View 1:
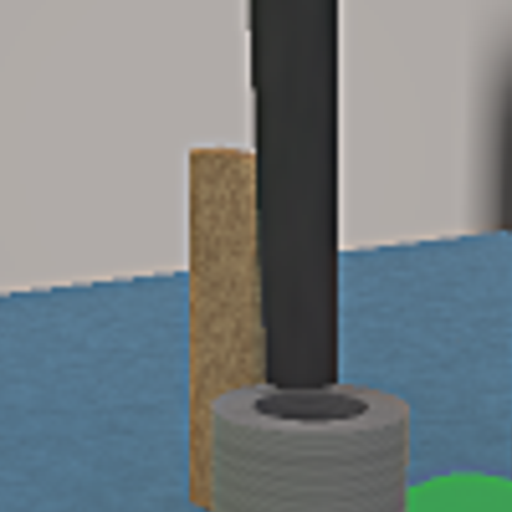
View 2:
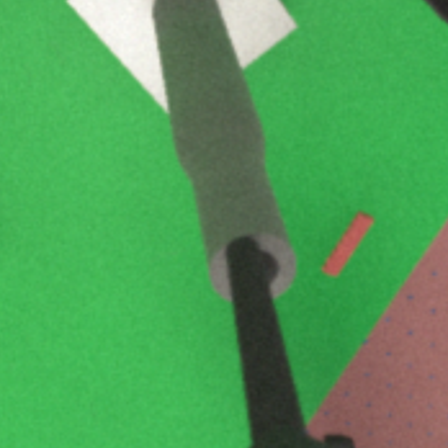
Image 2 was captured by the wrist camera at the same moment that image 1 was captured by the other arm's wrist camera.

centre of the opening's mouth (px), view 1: [310, 406]
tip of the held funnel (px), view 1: [301, 380]
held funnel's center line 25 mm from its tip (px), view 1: [294, 71]
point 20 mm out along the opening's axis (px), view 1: [313, 151]
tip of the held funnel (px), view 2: [242, 250]
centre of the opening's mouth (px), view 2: [253, 270]
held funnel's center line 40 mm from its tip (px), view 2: [277, 427]
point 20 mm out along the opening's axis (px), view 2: [273, 346]
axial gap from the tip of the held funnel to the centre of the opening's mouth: 0.7 mm
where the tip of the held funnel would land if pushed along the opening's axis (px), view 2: [242, 248]
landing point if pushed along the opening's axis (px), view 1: [301, 389]

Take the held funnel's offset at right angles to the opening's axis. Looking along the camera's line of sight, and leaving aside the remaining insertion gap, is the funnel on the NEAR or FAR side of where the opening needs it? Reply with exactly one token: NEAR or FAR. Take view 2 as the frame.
NEAR

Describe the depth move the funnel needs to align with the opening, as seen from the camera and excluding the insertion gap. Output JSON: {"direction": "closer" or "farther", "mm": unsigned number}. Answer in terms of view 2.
{"direction": "farther", "mm": 5.1}

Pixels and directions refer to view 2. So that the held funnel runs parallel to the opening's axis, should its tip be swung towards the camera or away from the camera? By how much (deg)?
0 degrees

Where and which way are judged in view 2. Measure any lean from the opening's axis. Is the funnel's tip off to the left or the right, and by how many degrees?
The right, 2°

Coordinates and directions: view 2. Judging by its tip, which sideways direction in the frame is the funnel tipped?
Right
